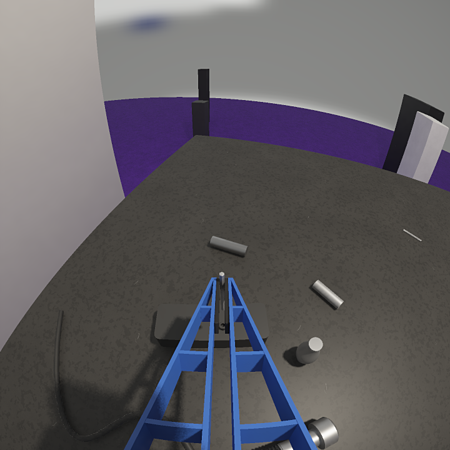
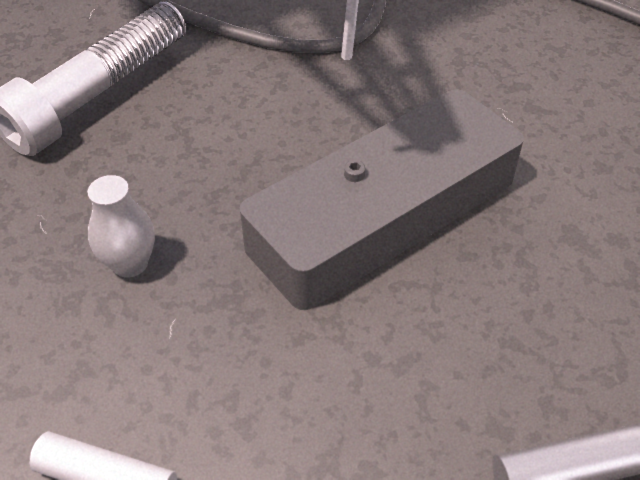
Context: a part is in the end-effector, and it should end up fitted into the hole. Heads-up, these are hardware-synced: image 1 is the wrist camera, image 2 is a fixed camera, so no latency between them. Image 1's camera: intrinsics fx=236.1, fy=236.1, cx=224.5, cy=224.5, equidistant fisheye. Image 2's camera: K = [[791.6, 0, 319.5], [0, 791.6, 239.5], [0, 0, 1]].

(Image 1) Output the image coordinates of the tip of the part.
x=223, y=308

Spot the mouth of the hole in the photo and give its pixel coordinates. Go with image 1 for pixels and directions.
x=222, y=325

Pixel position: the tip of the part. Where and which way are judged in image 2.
x=346, y=57

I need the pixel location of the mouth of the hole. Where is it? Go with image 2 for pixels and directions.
x=354, y=166

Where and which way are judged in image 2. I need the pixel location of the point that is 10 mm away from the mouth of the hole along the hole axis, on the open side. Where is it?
x=355, y=142

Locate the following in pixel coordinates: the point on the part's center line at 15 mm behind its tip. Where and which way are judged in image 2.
x=351, y=11

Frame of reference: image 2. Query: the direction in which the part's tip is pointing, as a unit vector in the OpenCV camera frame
[-0.06, 0.62, 0.78]

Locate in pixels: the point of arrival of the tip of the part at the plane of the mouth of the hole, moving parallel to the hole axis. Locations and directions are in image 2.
x=343, y=156

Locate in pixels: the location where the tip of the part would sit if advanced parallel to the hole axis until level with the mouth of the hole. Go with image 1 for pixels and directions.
x=223, y=331

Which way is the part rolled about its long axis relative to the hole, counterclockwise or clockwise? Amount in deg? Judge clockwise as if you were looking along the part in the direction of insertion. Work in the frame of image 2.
Can't tell exactly from this view: probably between 28° clockwise and 6° counterclockwise. A closer look or another angle would help.

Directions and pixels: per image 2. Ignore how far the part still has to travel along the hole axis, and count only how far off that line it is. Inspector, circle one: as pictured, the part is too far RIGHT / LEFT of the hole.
Left

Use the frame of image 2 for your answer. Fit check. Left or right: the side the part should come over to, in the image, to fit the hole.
Right

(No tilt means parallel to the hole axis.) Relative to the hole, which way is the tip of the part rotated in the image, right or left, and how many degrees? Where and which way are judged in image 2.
Left, 4 degrees

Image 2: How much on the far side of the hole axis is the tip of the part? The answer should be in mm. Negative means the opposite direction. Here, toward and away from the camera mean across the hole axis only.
4.2

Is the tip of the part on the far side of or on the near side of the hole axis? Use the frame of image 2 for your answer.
Far side

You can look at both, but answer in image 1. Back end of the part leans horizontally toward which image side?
Left

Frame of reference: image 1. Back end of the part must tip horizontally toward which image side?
Right
